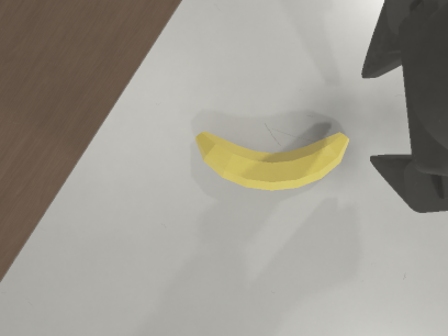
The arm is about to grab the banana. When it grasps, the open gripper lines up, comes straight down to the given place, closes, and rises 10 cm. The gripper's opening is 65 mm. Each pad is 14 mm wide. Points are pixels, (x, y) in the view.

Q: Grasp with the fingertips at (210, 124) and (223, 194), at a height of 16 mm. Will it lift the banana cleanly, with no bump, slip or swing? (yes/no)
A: no
